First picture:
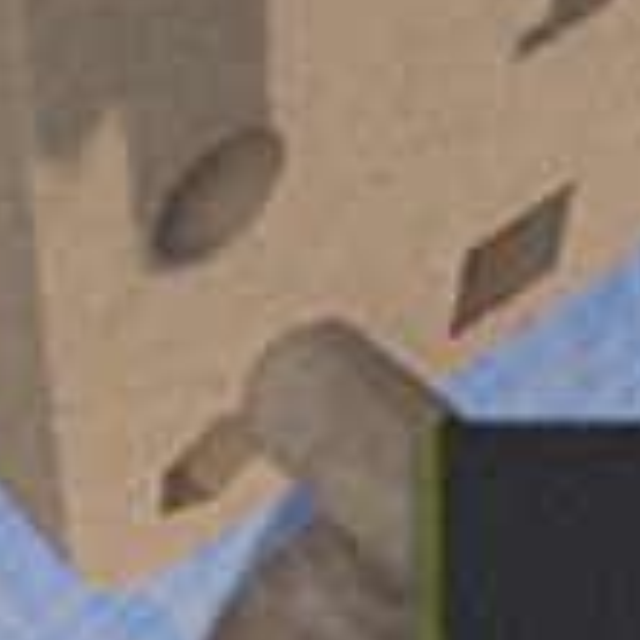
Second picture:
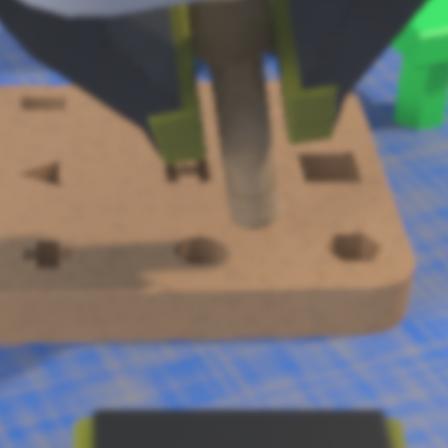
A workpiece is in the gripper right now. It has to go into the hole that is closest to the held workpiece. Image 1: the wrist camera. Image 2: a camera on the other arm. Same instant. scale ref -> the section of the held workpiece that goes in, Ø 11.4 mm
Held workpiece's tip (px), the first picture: [289, 376]
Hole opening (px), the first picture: [221, 195]
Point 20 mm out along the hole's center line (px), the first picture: [414, 386]
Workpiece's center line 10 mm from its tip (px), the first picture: [382, 452]
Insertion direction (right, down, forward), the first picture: [-0.66, -0.67, 0.34]
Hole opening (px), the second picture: [200, 250]
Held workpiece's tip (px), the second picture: [256, 218]
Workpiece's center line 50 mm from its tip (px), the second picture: [228, 7]
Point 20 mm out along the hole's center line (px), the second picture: [205, 173]
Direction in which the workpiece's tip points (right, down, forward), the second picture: [0.19, 0.75, 0.64]
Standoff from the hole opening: 8.5 mm
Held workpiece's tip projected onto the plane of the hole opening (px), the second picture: [253, 250]
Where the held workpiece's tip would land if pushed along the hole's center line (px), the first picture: [215, 301]
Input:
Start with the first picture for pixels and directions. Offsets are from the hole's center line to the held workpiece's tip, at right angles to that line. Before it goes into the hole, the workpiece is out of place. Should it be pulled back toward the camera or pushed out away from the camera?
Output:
Pulled back
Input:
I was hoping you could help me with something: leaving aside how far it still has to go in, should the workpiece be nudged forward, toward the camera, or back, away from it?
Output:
forward
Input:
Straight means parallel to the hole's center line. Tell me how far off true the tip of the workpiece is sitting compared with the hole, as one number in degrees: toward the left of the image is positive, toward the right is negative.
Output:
6°
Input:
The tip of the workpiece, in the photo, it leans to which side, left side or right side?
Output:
left
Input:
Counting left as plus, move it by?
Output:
-5.6 mm
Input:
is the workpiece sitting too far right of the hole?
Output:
no
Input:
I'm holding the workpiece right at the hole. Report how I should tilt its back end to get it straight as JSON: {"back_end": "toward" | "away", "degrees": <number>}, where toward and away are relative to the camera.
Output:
{"back_end": "away", "degrees": 9}
